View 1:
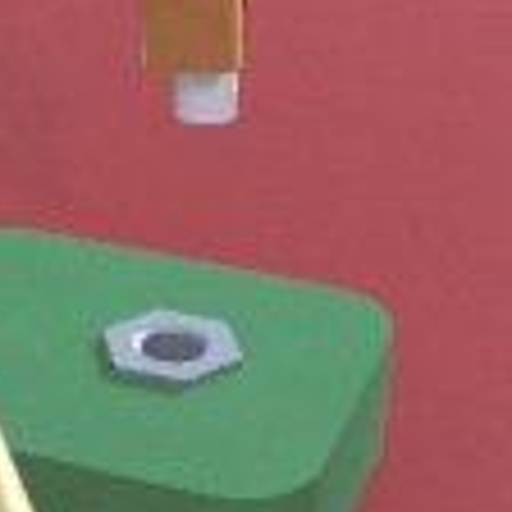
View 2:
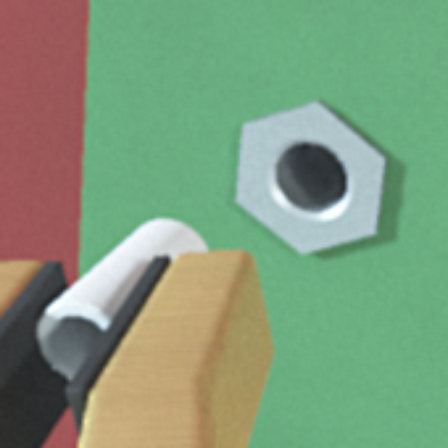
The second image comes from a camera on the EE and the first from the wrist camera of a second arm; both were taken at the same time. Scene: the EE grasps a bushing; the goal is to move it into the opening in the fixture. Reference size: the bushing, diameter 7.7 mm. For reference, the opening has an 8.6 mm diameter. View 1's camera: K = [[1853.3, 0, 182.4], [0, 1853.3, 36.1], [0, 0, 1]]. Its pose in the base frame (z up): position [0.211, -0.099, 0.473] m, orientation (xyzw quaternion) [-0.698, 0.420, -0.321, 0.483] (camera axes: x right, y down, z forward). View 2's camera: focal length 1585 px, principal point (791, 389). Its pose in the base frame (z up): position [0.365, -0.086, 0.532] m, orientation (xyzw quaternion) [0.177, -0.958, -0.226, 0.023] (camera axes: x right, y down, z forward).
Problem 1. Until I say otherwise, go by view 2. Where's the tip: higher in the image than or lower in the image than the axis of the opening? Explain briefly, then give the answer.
Tip at (171, 256), opening at (309, 180)
Gap along the axis ≈ 30.4 mm
Pushed straight in, it lands at (273, 159)
Its miss has a component of 20.4 px toward the top of the picture
Scale that way ≈ 8.39 px/mm
Offset = 20.4 / 8.39 = 2.4 mm
Answer: Higher
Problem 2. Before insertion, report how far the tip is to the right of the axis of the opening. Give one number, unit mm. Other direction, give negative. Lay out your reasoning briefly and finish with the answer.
Tip at (171, 256), opening at (309, 180)
Gap along the axis ≈ 30.4 mm
Pushed straight in, it lands at (273, 159)
Its miss has a component of 33.6 px left
Scale that way ≈ 8.58 px/mm
Offset = 33.6 / 8.58 = 3.9 mm
Answer: -3.9
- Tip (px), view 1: (204, 112)
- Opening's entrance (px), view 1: (172, 343)
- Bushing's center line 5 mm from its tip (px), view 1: (206, 74)
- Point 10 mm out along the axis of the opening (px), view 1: (175, 272)
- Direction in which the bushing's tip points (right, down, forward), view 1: [-0.04, 0.94, 0.33]
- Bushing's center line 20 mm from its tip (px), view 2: (82, 341)
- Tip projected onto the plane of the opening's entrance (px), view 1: (193, 330)
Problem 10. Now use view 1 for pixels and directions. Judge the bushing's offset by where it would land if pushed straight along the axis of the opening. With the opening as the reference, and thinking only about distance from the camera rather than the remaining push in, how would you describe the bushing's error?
Further from the camera than the target
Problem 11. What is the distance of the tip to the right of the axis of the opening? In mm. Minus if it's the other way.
2.7
